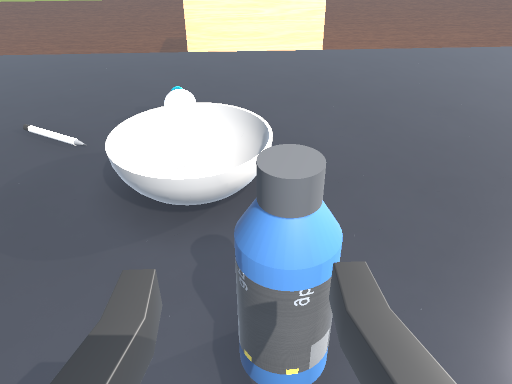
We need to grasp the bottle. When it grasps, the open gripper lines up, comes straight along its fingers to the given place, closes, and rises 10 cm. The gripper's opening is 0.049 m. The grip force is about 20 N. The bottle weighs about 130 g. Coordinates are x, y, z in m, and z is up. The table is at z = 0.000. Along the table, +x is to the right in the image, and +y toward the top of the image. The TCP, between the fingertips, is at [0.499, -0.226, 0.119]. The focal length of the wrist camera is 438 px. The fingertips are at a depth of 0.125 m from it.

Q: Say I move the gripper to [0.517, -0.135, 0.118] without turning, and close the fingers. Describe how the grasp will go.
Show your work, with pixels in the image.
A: Open fingertips: [235, 142] and [342, 139]
Their height above the table: 0.118 m
Way in: clear.
The fingers overlap it by 0.041 m from their tips.
Width at the pads: 0.023 m
Once gripped, the pads press on it about 15° from head-on.
Weight: about 130 g
Center of mass: [285, 284]
The pads can hold that.
Answer: It's held firmly, and lifts cleanly.

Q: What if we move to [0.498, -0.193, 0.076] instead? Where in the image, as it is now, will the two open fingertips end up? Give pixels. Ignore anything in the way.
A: [185, 302] and [307, 297]

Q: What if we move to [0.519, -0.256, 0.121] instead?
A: [222, 381] and [437, 372]

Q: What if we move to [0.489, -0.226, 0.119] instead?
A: [122, 288] and [294, 281]

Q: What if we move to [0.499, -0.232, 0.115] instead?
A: [157, 315] and [332, 308]

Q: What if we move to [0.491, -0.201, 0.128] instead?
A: [145, 210] and [298, 205]

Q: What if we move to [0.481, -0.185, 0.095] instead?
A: [141, 256] and [265, 252]
